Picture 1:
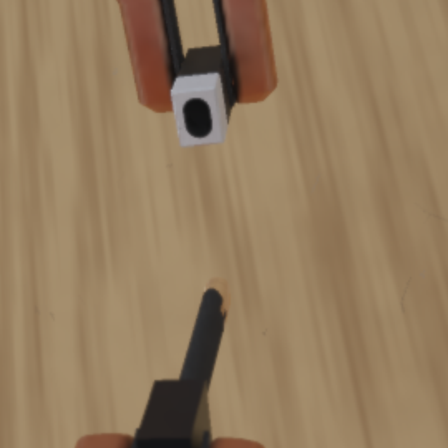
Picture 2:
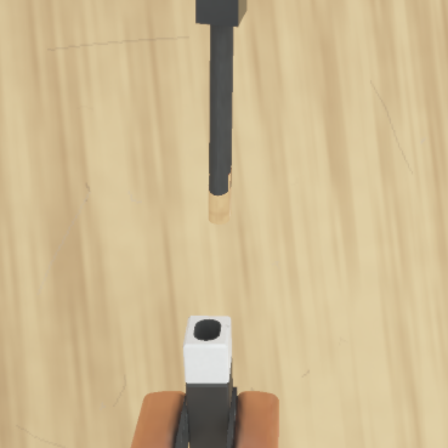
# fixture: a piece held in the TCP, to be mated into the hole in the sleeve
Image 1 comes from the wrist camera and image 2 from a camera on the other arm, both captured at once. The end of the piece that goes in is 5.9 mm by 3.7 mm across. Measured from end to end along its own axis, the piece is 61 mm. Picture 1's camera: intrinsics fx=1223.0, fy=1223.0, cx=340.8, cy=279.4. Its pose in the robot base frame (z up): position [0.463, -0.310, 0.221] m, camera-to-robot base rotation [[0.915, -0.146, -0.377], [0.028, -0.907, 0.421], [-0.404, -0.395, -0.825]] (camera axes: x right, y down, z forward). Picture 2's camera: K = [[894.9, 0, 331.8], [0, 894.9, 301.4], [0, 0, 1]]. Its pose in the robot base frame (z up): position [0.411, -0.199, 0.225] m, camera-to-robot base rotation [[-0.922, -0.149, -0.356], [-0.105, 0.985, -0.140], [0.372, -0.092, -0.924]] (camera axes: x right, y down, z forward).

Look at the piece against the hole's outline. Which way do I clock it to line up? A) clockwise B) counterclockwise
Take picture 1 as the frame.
B

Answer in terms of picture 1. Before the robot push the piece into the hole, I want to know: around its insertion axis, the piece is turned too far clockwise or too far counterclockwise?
Too far clockwise

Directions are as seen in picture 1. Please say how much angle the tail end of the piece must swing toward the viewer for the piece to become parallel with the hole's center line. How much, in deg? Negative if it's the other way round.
1.2

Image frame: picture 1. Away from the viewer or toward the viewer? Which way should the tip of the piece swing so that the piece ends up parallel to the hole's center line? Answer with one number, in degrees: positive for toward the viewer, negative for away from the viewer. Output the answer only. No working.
-1.2

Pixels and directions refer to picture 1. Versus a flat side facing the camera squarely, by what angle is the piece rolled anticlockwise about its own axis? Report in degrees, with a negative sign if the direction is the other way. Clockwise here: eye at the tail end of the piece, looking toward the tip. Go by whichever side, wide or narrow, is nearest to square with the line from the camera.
18.2

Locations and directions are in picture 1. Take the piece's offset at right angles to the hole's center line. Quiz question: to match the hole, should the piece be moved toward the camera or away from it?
Toward it

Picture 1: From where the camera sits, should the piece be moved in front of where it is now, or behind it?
in front

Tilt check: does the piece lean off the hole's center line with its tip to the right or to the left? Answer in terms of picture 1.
right

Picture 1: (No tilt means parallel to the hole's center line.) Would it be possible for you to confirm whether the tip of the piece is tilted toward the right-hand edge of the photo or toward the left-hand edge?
It is tilted toward the right-hand edge.

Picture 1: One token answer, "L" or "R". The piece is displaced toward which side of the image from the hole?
R

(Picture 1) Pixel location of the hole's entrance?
(197, 118)

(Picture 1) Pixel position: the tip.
(218, 293)

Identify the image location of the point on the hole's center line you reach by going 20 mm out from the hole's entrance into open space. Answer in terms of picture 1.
(183, 166)

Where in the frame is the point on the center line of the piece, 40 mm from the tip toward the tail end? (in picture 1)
(178, 443)

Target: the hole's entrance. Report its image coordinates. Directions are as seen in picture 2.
(207, 329)

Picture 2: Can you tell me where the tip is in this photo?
(219, 217)

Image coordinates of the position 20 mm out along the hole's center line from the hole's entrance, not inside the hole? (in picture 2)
(201, 212)

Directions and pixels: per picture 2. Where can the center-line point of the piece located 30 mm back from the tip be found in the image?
(221, 45)

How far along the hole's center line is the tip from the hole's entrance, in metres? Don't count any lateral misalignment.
0.0070 m

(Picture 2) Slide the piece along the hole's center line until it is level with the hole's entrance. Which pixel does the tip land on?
(220, 252)

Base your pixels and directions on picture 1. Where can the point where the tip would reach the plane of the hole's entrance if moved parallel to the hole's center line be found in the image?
(222, 273)

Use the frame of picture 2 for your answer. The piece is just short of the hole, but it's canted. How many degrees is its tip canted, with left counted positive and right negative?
+2.5°

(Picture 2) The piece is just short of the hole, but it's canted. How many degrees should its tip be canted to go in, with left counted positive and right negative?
-2.5°
